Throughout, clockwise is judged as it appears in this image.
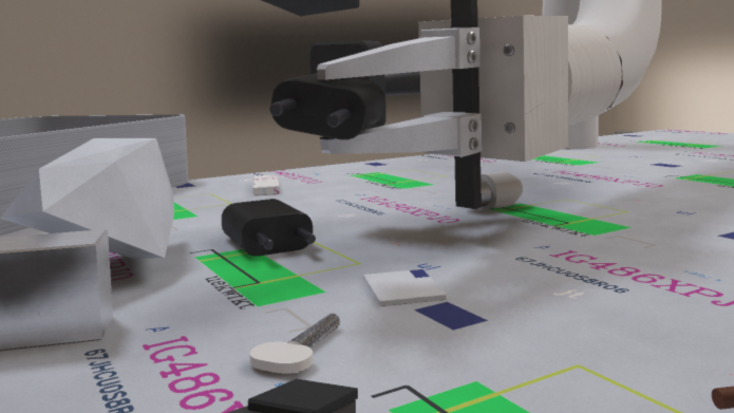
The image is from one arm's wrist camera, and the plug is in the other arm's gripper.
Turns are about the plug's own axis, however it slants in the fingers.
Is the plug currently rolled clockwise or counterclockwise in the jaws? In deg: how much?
Clockwise, 12 degrees
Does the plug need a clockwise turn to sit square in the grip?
No
